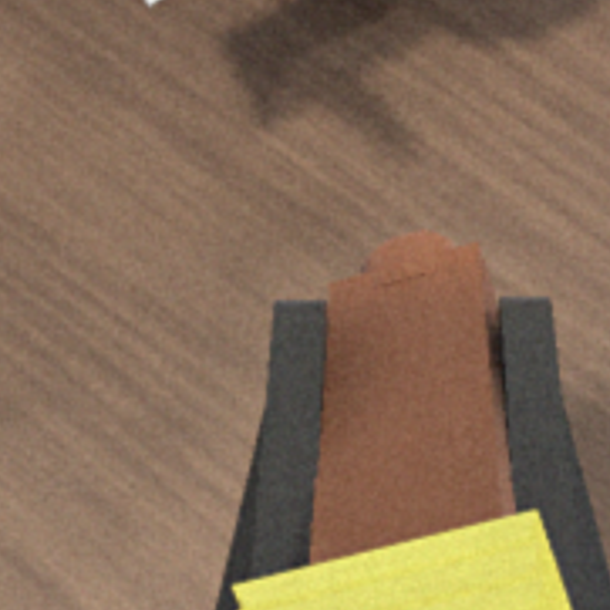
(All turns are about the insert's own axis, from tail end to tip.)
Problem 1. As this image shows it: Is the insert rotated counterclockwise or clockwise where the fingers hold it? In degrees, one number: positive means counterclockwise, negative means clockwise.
+16

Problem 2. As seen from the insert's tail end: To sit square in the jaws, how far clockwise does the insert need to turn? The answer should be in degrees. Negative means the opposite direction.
+16

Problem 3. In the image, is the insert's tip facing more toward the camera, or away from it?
Away

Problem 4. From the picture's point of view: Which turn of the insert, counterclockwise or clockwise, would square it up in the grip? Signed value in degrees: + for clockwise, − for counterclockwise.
+16
